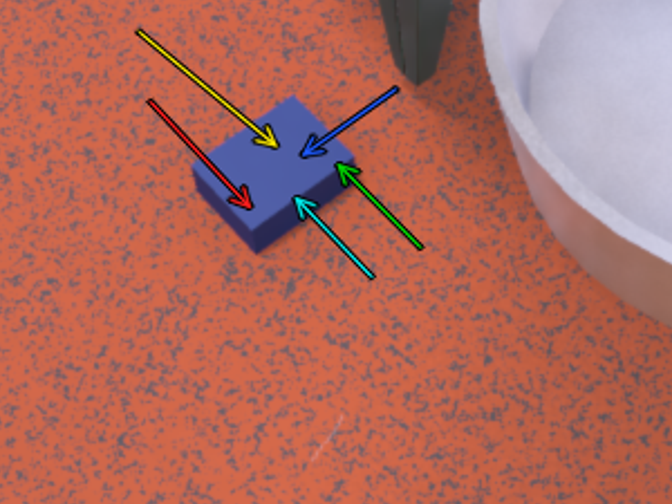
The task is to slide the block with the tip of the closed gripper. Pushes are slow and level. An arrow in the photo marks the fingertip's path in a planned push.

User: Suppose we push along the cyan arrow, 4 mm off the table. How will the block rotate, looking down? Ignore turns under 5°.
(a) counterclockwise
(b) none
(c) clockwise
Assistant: b
